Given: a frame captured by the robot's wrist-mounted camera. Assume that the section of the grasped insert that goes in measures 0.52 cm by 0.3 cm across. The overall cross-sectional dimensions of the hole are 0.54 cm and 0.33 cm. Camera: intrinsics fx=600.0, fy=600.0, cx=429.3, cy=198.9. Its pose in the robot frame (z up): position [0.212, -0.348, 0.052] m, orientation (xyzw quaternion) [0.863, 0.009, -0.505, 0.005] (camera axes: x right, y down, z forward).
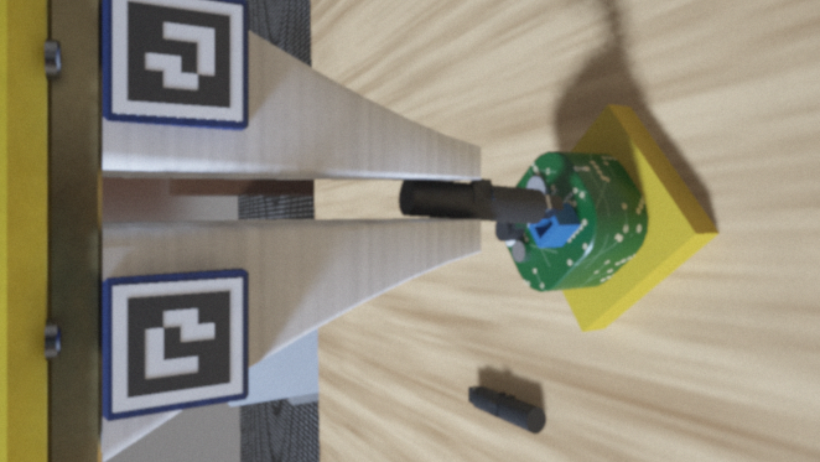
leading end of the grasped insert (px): [556, 208]
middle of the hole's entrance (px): [543, 225]
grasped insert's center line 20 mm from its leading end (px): [473, 201]
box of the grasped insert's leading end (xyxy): [548, 198, 563, 218]
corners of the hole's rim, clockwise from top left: [546, 211], [552, 224], [539, 238], [533, 226]
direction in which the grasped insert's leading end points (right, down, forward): [0.90, 0.07, 0.43]
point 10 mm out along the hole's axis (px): [505, 226]
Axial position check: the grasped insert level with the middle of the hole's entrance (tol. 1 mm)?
yes
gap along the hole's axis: 0.5 mm
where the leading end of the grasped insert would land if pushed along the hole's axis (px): [558, 208]
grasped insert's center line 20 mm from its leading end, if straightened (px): [476, 208]
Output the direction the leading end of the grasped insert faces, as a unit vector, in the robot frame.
[0.07, -0.07, -1.00]
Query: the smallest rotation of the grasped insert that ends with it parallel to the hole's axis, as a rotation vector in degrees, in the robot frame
[4, 4, 0]
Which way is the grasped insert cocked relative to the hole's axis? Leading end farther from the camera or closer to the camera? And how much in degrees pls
4° closer
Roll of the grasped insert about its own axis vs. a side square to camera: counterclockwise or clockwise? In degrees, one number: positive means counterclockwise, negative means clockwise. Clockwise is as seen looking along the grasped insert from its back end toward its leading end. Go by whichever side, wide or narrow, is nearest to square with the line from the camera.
27
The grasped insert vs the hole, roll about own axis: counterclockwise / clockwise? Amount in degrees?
14° clockwise
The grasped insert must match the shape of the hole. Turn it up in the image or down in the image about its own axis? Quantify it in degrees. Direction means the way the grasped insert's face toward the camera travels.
14° up
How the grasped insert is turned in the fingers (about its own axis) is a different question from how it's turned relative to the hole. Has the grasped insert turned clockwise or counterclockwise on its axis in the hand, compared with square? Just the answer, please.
counterclockwise
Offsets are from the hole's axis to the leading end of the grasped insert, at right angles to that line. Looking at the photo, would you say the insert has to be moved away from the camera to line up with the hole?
Yes
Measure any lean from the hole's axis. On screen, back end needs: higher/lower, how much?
Lower, 4°
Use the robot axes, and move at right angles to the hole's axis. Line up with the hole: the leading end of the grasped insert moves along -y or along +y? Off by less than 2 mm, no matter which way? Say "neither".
-y
